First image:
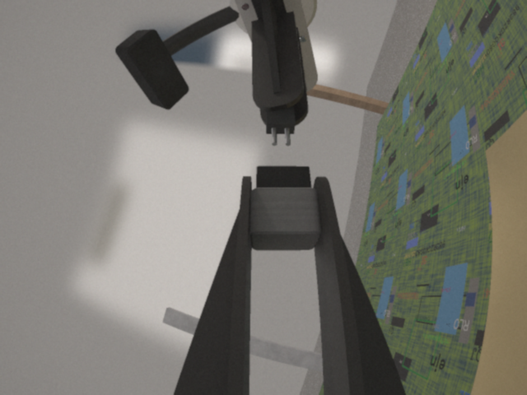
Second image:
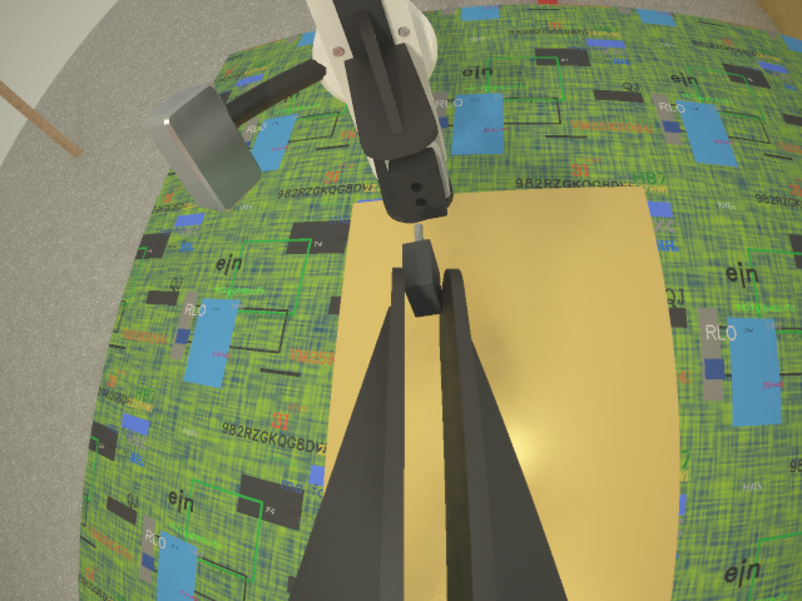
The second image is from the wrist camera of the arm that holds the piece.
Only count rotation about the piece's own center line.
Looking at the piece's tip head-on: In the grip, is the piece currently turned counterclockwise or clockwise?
Clockwise
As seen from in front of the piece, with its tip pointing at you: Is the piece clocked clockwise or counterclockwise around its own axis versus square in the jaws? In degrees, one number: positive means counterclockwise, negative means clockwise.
-17
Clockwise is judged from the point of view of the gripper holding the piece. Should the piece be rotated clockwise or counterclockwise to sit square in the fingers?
Clockwise
